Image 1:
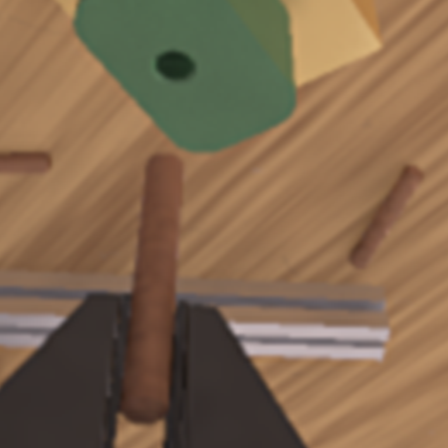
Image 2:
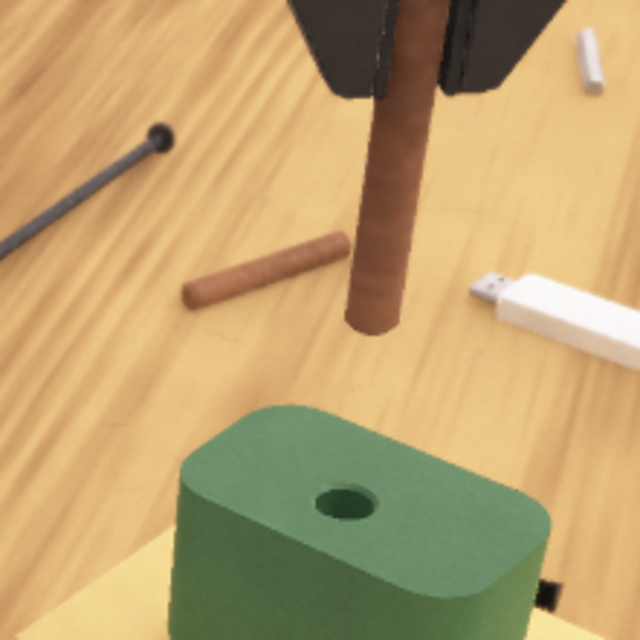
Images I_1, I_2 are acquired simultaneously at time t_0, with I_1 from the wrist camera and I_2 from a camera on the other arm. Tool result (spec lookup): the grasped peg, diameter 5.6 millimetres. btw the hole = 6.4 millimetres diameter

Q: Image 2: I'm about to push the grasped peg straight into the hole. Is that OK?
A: Yes. It's lined up and straight, so push it straight in.
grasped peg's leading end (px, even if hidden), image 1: (165, 161)
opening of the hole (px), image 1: (174, 67)
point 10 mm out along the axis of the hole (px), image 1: (170, 109)
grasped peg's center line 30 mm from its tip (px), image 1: (149, 342)
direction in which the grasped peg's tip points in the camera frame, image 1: [0.00, -0.61, 0.79]
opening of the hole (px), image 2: (344, 501)
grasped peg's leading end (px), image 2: (370, 326)
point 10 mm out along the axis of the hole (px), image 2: (356, 422)
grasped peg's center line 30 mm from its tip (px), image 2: (413, 38)
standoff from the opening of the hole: 21.4 mm
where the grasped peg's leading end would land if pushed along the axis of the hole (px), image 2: (344, 501)
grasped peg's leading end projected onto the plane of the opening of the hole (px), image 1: (174, 67)

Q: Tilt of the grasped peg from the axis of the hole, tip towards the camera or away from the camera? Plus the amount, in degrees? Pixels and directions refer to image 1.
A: 0 deg
